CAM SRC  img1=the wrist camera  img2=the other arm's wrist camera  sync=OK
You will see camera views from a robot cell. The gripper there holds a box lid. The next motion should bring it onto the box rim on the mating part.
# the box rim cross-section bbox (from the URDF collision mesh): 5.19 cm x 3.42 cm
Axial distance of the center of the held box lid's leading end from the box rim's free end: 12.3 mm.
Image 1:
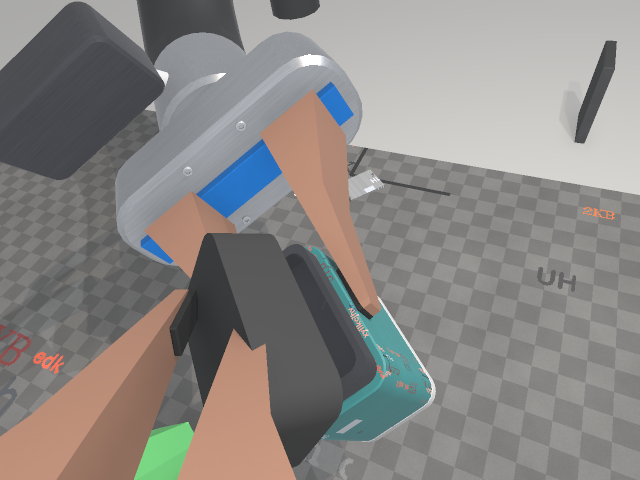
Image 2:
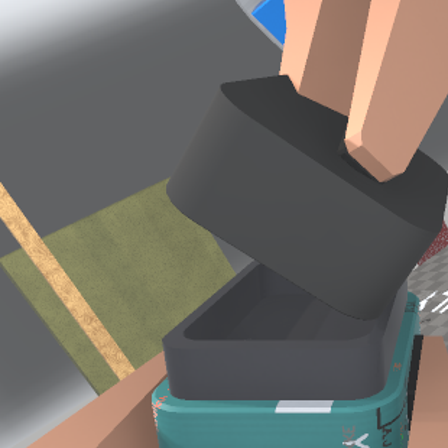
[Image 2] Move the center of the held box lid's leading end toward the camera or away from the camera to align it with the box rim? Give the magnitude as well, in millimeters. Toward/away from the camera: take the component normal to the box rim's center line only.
8.7 mm toward
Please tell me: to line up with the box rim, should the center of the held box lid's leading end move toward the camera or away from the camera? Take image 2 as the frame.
Toward
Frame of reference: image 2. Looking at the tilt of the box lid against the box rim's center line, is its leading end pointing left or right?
Left
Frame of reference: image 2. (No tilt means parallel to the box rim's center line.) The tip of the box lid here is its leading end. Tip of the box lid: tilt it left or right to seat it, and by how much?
Right by 32.8°
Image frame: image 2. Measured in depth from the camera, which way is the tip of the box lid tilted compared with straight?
Away from the camera
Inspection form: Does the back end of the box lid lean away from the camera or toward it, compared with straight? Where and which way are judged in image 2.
The back end leans 13.2° toward the camera.
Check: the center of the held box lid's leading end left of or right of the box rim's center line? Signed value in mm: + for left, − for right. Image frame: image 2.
-1.8
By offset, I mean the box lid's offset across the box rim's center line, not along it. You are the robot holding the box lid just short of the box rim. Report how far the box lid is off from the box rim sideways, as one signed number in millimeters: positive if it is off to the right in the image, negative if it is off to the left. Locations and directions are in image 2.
+1.8 mm
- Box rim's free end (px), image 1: x=289, y=327
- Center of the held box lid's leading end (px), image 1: x=279, y=343
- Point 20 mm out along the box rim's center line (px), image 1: x=252, y=311
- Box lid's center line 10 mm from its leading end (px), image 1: x=246, y=347
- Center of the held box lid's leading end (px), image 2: x=310, y=218
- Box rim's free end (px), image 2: x=306, y=292
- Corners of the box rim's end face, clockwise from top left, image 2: x=149, y=348, x=258, y=256, x=408, y=256, x=379, y=348
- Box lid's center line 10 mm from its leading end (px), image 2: x=336, y=177
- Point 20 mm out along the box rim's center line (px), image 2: x=298, y=186
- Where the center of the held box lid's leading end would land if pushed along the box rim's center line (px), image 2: x=314, y=278
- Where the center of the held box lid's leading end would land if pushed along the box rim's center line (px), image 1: x=301, y=350
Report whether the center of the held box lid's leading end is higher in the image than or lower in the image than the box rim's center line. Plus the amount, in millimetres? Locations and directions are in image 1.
5.1 mm lower
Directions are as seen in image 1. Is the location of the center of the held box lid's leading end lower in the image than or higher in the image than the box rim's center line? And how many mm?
5.1 mm lower
